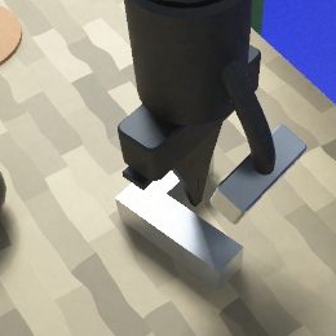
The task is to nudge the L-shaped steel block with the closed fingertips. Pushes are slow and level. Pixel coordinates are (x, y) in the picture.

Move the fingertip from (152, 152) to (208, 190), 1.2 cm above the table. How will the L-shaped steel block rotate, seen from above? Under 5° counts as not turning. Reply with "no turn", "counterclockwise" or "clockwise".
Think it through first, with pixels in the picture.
In the picture, it goes mostly right.
The center of mass is at (178, 210).
The push's line passes above the center of mass.
Pushing right, above the center of mass, turns it clockwise.
Answer: clockwise
